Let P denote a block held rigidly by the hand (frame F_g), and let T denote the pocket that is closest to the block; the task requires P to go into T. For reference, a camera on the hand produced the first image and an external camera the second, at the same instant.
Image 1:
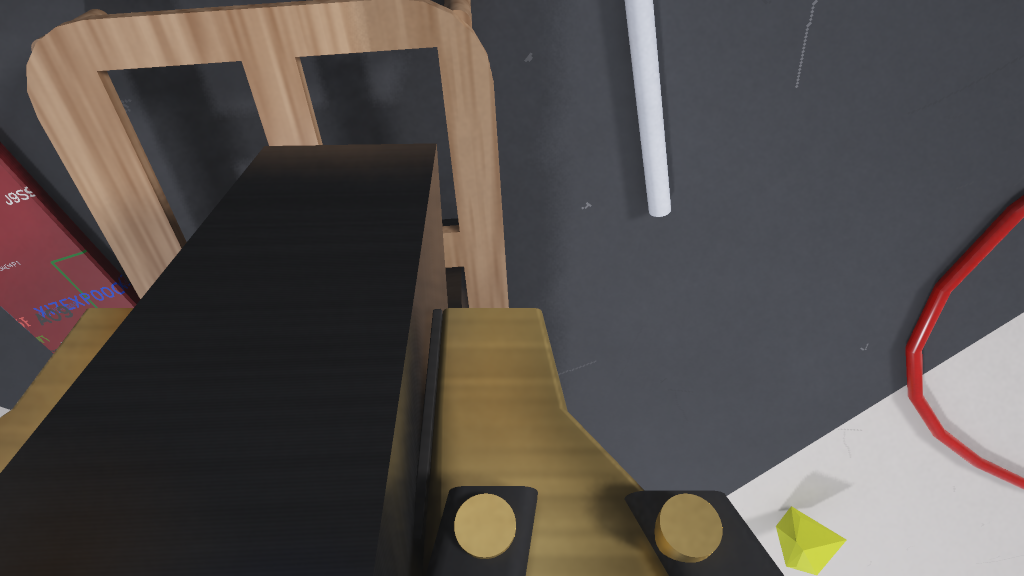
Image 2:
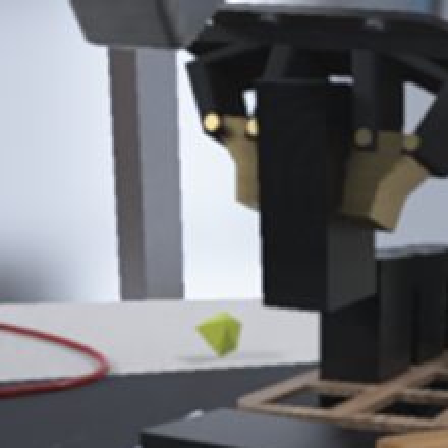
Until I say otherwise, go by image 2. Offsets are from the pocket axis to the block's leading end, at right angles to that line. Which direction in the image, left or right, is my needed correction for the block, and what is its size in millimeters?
Left, 1.0 mm
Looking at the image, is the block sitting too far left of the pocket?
No
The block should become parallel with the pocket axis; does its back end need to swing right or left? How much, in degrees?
Right, 1 degree
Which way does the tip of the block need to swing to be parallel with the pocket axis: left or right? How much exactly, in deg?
Left, 1 degree
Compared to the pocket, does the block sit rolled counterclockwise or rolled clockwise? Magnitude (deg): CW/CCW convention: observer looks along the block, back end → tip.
Clockwise, 3 degrees
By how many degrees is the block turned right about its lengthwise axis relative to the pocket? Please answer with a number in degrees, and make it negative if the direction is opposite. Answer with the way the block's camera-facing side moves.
-3
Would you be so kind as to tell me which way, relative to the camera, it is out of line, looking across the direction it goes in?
Away from the camera
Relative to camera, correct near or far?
Near
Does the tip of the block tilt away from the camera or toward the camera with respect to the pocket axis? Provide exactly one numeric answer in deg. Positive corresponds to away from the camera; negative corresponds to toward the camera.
5
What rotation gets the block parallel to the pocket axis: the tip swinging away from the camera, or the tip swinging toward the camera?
Toward
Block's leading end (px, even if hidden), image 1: [369, 258]
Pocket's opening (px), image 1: [386, 153]
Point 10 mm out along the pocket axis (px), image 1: [380, 179]
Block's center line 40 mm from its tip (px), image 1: [309, 470]
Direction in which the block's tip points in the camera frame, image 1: [-0.05, -0.56, 0.83]
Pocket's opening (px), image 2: [317, 396]
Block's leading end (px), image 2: [320, 301]
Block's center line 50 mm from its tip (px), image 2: [318, 138]
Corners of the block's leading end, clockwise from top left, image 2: [264, 307], [314, 290], [372, 295], [327, 313]
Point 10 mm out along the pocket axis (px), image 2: [317, 366]
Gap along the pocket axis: 31.0 mm
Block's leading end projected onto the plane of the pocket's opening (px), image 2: [320, 395]
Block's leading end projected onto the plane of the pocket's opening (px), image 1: [387, 164]
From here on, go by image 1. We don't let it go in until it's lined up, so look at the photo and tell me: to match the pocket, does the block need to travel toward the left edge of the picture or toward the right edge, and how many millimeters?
Toward the left edge, 0.7 mm
